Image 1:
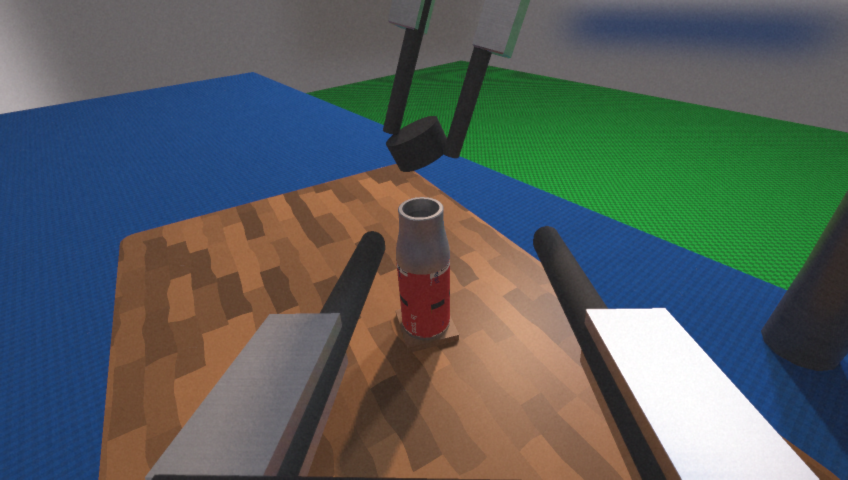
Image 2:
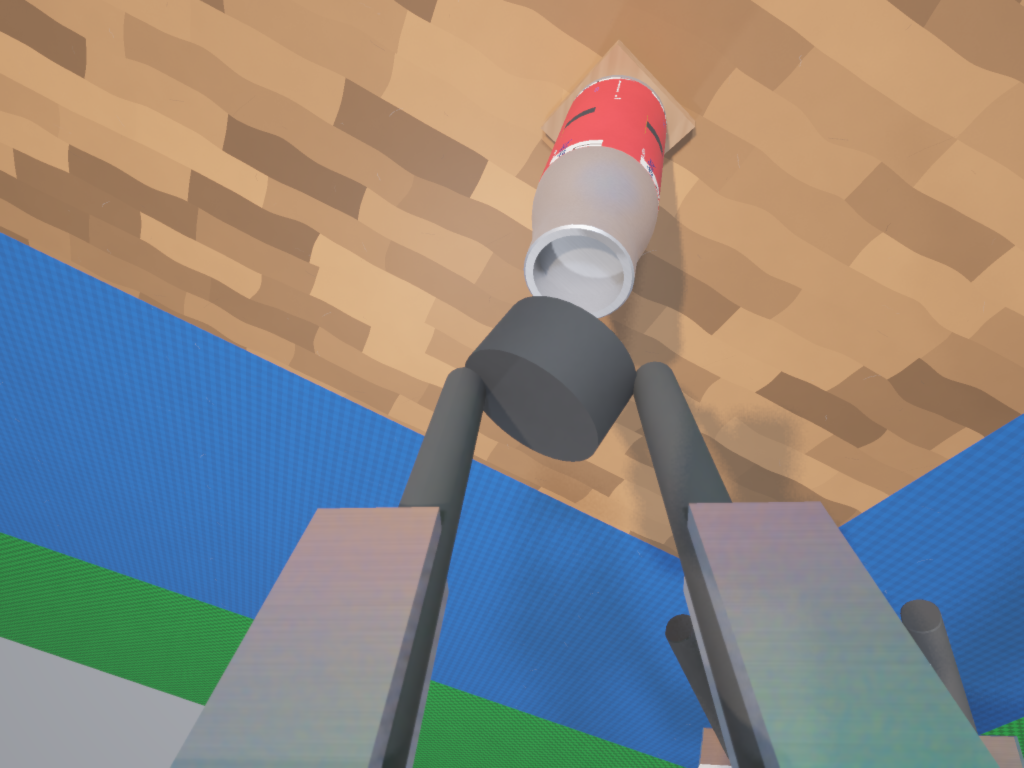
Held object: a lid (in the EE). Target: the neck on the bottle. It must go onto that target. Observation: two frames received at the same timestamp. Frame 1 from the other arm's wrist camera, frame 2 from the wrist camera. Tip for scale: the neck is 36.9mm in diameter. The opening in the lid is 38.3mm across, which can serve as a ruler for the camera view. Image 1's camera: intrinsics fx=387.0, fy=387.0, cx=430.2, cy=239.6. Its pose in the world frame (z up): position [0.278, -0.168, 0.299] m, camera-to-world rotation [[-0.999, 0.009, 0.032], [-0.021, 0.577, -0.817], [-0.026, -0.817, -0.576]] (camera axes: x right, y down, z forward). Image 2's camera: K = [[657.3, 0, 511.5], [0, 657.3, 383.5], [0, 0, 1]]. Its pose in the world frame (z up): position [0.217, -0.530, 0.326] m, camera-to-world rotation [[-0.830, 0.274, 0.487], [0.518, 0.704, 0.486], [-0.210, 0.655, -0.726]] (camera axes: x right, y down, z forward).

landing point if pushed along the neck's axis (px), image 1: [426, 207]
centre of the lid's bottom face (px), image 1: [424, 156]
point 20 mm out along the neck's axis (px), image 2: [568, 311]
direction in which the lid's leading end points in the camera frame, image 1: [0.43, 0.76, 0.49]
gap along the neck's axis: 43.7 mm
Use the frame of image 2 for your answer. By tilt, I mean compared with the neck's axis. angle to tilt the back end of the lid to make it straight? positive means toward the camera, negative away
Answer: +15°
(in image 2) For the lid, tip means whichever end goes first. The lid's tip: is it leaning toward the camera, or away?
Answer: toward
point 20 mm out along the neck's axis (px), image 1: [419, 185]
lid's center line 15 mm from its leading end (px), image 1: [415, 138]
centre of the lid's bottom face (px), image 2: [569, 353]
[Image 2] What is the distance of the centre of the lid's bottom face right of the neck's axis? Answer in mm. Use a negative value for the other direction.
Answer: +3.3
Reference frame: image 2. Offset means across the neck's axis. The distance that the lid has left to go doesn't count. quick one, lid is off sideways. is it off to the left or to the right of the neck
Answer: to the right
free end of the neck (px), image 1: [420, 207]
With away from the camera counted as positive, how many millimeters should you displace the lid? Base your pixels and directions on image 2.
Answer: 3.1 mm
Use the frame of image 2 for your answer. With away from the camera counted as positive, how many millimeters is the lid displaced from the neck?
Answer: -3.1 mm
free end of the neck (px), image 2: [577, 276]
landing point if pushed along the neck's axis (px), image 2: [589, 270]
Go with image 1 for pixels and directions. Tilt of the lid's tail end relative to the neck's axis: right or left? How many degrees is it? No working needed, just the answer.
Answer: 24° left
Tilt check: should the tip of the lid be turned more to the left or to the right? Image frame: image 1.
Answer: left
